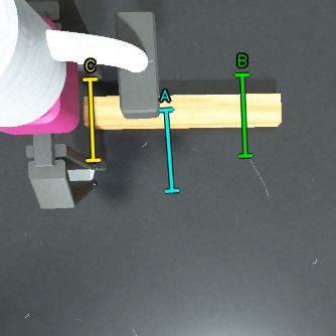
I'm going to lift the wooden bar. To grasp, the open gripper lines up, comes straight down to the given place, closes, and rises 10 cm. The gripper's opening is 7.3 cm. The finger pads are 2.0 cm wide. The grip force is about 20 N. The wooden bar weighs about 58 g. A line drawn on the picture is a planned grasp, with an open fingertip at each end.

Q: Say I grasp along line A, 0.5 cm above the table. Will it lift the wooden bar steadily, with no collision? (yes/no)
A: no
